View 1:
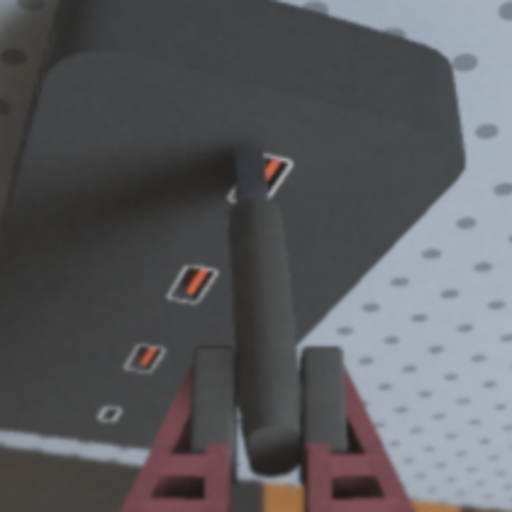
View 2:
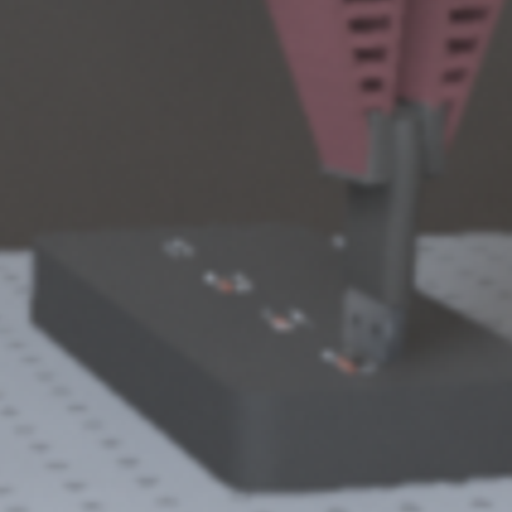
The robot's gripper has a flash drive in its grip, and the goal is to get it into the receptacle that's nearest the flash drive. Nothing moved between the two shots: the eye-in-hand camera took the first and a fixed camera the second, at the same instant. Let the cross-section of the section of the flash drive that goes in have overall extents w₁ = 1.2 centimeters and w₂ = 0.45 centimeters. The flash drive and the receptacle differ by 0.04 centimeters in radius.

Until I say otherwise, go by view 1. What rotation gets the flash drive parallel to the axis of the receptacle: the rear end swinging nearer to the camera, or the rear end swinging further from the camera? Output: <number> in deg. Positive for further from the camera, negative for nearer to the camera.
9
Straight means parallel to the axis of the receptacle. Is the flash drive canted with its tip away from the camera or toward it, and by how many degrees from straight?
Tip away from the camera, 9°
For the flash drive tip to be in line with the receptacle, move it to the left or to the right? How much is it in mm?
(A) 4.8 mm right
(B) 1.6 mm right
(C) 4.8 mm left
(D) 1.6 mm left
B
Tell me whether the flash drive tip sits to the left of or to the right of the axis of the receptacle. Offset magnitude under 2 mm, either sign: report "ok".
ok
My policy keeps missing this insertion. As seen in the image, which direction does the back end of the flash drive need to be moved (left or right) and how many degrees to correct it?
Left, 4 degrees
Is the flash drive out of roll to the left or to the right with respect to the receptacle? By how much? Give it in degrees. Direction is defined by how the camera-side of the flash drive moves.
21° left
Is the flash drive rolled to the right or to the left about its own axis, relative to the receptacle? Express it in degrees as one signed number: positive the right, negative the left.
-21
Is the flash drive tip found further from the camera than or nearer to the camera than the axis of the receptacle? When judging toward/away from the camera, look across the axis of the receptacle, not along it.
nearer
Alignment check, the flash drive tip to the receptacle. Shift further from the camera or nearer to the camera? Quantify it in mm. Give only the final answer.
4.4 mm further
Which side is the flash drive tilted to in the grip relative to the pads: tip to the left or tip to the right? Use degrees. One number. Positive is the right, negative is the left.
-4
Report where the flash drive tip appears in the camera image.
[249, 176]
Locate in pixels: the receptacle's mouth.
[259, 181]
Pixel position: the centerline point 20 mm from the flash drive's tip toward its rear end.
[258, 278]
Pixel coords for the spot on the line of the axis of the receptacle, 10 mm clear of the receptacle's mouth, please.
[259, 234]
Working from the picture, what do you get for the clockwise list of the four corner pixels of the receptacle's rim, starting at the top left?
[258, 154], [290, 162], [260, 205], [230, 199]
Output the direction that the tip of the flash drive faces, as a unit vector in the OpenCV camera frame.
[-0.07, -0.83, 0.55]
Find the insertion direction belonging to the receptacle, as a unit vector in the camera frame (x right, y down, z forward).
[0.00, -0.91, 0.41]
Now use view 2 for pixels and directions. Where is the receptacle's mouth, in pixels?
[350, 360]
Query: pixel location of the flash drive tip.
[372, 351]
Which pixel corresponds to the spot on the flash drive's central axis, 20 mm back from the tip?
[380, 250]
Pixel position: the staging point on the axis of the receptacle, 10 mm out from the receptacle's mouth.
[351, 307]
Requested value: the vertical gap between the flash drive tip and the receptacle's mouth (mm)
2.3
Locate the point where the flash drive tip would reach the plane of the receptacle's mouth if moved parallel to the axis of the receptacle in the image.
[371, 363]
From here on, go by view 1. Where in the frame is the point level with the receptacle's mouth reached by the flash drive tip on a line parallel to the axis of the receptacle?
[249, 164]
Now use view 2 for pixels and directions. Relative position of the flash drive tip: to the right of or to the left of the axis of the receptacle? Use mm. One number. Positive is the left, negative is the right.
-4.0
